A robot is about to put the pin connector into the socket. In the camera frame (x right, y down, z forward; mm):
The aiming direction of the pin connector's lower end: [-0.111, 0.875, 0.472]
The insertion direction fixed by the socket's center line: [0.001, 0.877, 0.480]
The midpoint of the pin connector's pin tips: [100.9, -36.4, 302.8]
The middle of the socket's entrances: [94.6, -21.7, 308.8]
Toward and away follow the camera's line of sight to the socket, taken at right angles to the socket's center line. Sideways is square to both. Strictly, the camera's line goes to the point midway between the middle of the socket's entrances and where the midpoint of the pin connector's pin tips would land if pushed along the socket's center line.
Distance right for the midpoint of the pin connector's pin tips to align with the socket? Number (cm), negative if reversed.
-0.53
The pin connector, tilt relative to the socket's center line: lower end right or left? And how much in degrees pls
Left, 6 degrees
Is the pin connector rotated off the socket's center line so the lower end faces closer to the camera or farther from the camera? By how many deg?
Closer, 2 degrees
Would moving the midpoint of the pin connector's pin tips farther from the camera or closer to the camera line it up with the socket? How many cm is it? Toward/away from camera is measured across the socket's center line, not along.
Closer, 0.38 cm
